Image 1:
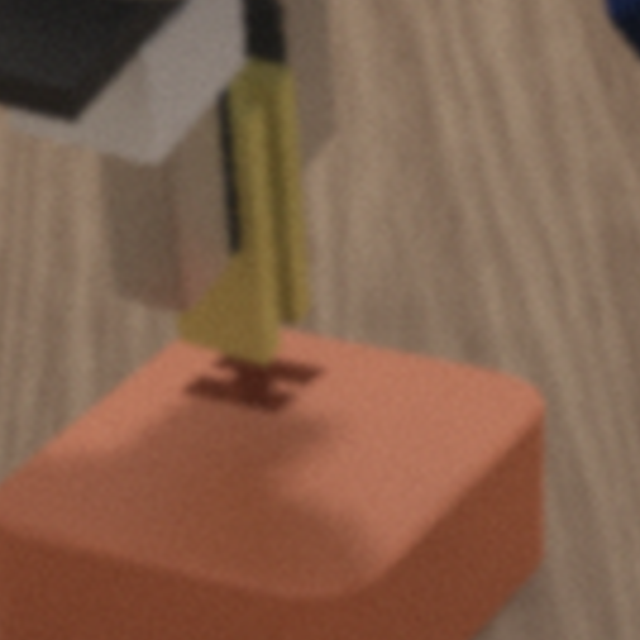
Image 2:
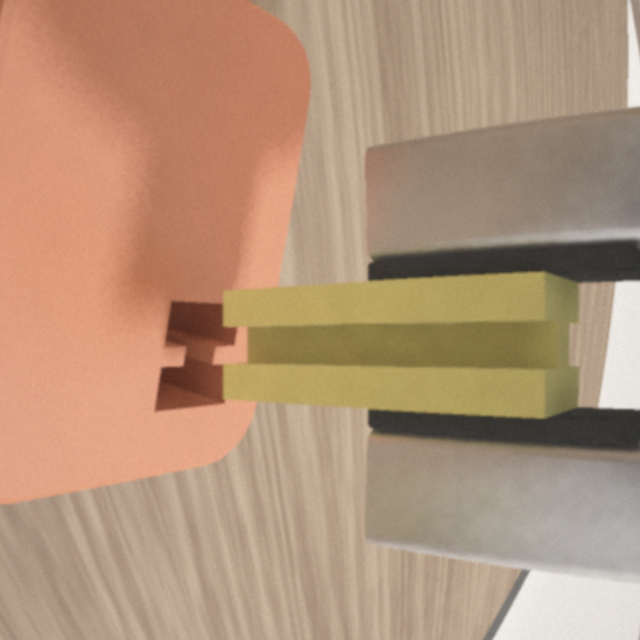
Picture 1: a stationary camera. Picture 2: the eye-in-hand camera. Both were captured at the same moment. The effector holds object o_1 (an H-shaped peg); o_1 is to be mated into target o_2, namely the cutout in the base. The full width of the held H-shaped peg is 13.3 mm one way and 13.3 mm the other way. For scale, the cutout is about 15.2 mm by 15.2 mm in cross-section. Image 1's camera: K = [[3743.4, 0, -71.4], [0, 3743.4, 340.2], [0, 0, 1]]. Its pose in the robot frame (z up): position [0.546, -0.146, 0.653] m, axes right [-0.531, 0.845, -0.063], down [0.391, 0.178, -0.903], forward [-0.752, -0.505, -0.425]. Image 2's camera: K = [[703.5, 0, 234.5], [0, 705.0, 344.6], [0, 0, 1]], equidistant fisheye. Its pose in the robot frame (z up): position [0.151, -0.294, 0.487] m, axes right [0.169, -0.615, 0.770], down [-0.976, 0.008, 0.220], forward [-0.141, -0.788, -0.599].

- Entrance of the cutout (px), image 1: [253, 380]
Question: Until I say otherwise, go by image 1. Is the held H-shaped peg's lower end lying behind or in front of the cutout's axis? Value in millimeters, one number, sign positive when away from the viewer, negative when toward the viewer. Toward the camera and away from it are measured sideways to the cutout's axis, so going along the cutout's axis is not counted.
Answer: -4.0
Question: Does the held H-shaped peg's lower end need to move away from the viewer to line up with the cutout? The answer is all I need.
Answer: Yes
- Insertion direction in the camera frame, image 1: [0.06, 0.90, 0.43]
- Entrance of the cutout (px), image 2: [199, 355]
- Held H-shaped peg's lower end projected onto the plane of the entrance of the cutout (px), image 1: [247, 393]
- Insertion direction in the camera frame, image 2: [-0.77, -0.22, 0.60]
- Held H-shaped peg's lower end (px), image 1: [245, 325]
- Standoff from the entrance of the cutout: 10.4 mm
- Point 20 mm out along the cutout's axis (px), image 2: [318, 392]
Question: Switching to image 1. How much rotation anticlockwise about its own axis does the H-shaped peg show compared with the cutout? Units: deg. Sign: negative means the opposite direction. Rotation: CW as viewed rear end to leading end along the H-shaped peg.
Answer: 0.0
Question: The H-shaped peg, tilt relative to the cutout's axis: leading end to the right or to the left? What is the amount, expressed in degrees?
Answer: Right, 2.5 deg
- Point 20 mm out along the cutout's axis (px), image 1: [249, 248]
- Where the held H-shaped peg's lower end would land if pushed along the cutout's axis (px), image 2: [199, 328]
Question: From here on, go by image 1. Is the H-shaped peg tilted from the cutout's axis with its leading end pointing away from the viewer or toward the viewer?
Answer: Away
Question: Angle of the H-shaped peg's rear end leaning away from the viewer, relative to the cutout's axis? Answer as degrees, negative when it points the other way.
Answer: -13.1
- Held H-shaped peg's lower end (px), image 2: [258, 345]
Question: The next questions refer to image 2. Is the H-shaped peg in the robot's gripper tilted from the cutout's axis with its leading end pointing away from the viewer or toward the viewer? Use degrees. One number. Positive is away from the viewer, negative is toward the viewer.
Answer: 6.4
